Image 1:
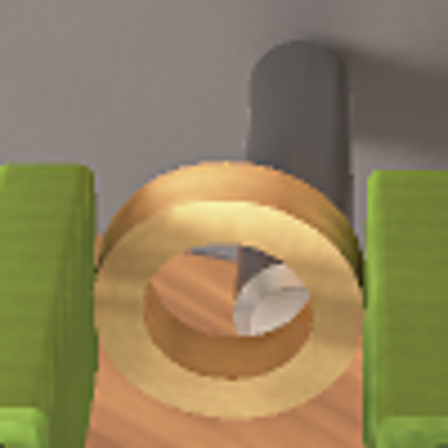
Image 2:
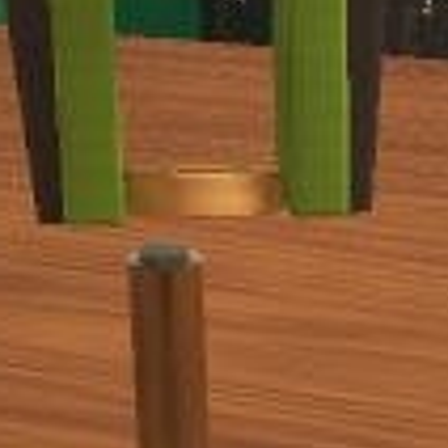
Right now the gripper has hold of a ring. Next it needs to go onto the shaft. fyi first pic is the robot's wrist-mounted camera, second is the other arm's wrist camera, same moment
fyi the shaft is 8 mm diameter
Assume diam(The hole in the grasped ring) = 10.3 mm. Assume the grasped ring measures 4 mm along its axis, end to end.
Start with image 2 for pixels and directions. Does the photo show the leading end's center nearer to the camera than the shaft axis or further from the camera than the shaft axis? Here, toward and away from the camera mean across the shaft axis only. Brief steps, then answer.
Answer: Image 2: leading end at [203, 211], shaft at [164, 249]
Image 1: leading end at [231, 270], shaft at [294, 325]
Let g be the gap along the axis, d the offset away from image 2's camera, and s the offset to the right in image 2
s ≈ 4.3 mm
In image 2 it looks 3.7 mm out along the axis: 0.96 g + 0.26 d = 3.7
In image 1 it looks -3.3 mm out along the axis: 0.47 g + 0.88 d - 0.04 s = -3.3
Solving: g = 5.6 mm, d = -6.6 mm
Answer: Nearer
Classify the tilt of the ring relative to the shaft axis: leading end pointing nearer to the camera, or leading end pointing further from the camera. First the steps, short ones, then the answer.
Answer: If it were straight, the ring would be seen about 76° from end-on
It's seen about 85° from end-on
Its back end leans 85 - 76 = 9° further from the camera, so its leading end points nearer to the camera
Answer: Nearer
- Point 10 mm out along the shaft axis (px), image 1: [293, 403]
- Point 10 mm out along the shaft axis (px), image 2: [159, 156]
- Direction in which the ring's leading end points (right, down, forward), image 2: [0.00, 0.97, 0.23]
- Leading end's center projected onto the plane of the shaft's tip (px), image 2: [205, 265]
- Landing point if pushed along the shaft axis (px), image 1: [234, 230]
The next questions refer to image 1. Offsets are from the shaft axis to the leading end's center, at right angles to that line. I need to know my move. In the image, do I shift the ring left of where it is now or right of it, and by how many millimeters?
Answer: Right of it, 4.1 mm
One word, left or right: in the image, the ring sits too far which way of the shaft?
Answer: left
